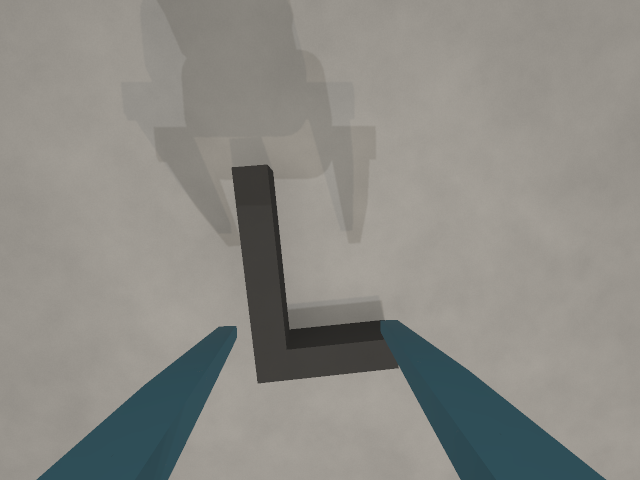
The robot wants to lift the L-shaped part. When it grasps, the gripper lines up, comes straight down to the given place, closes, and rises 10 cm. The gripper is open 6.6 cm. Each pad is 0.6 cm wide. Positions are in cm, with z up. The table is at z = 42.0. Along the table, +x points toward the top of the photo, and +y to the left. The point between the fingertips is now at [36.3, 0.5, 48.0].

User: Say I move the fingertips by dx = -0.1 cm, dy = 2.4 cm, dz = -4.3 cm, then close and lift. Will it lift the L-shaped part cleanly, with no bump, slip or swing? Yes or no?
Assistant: Yes

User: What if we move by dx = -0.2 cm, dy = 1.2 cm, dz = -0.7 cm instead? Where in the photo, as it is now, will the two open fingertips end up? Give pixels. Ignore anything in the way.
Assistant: [214, 328] and [351, 323]

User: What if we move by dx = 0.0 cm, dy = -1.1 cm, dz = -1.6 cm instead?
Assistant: [265, 316] and [392, 311]

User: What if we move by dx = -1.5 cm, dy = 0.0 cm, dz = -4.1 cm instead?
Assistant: [254, 325] and [362, 321]

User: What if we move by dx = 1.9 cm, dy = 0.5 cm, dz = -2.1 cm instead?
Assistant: [235, 277] and [361, 274]
